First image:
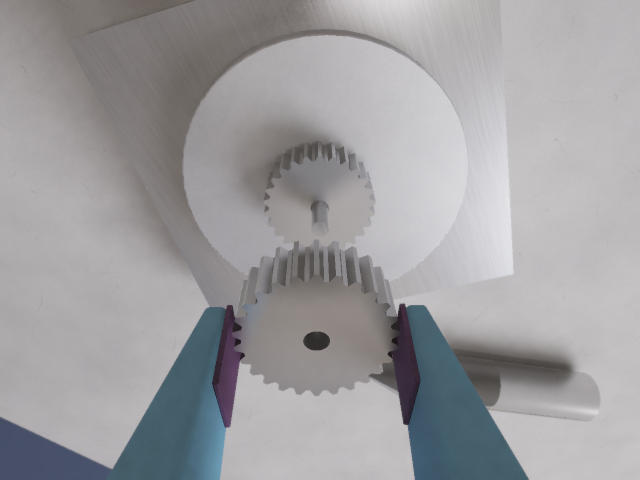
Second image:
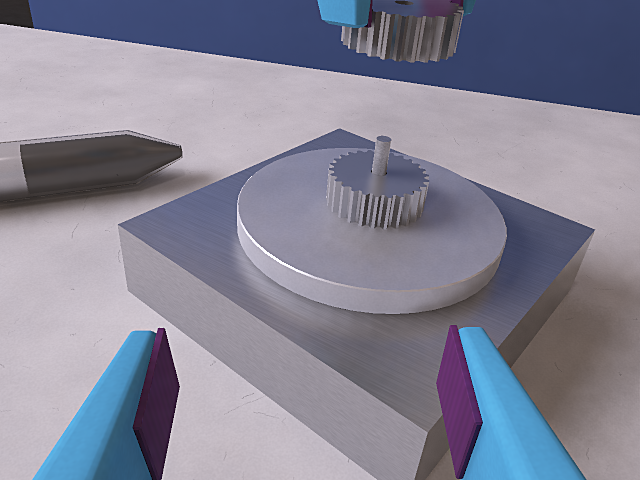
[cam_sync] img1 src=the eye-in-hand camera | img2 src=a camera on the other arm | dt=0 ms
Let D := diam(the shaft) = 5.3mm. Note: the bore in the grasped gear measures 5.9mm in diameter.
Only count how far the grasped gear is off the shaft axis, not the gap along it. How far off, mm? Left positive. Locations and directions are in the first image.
1.3 mm
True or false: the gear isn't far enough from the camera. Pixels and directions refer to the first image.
False
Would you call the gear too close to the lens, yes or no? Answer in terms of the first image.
No
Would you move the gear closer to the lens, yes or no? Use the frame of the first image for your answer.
Yes
